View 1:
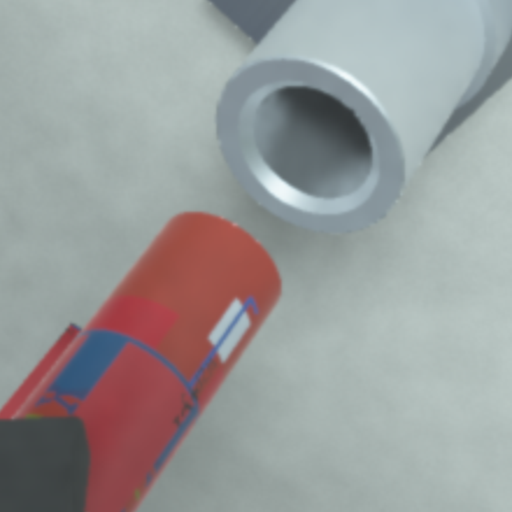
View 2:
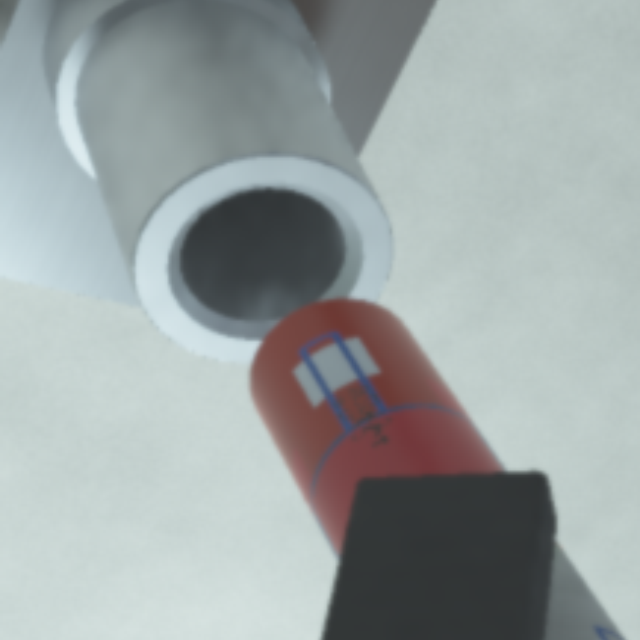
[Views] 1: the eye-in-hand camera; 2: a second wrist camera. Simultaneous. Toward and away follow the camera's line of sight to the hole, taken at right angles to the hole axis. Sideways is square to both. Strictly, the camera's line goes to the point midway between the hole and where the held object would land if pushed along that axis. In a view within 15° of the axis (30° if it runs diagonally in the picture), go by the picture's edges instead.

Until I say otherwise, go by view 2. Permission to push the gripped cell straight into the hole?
No. Swing the gripped cell's rear end 4 degrees to the left and 6 degrees away from the viewer, pivoting on its tip. Move the gripped cell 2.0 mm to the left and 2.3 mm away from the viewer. Then push it straight in.
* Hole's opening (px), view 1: (307, 149)
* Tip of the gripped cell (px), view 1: (223, 262)
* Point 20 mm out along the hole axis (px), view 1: (250, 228)
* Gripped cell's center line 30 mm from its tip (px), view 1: (106, 422)
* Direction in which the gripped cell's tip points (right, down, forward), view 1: [0.41, -0.72, 0.56]
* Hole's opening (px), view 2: (268, 263)
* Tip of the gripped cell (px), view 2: (334, 370)
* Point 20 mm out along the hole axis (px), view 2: (310, 363)
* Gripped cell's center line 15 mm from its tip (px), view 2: (377, 441)
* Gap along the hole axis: 25.5 mm
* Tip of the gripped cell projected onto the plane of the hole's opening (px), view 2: (278, 243)
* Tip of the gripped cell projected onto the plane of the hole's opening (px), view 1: (297, 161)
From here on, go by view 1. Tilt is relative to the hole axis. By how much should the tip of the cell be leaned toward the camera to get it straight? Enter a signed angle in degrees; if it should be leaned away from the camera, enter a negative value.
-7°
